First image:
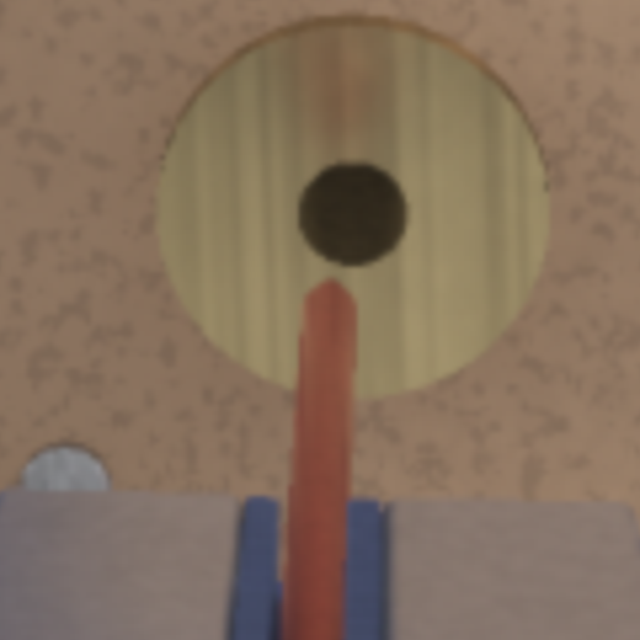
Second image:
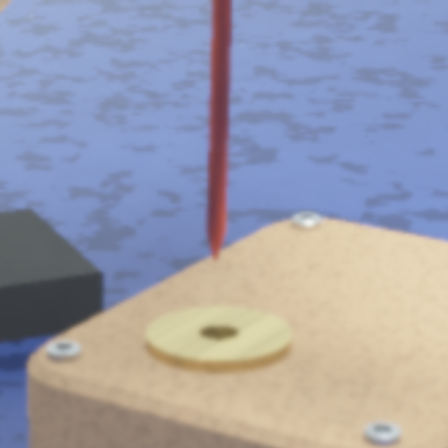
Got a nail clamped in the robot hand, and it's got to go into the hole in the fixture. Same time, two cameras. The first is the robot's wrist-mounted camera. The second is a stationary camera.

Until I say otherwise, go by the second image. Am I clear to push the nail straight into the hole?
Yes. It's lined up and straight, so slide it straight in.
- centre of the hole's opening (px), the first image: (353, 214)
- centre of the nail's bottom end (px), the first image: (331, 281)
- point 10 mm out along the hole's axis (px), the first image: (350, 293)
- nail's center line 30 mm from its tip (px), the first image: (316, 577)
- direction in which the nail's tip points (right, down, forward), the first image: [0.02, -0.25, 0.97]
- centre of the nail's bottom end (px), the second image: (215, 260)
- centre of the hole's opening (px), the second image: (218, 332)
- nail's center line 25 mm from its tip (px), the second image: (221, 42)
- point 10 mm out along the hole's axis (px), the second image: (221, 250)
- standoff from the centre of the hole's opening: 9 mm
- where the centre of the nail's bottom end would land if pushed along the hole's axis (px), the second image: (213, 331)
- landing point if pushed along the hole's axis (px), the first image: (334, 213)
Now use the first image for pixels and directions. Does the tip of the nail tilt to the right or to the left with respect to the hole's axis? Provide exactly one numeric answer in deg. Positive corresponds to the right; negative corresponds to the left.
0.0
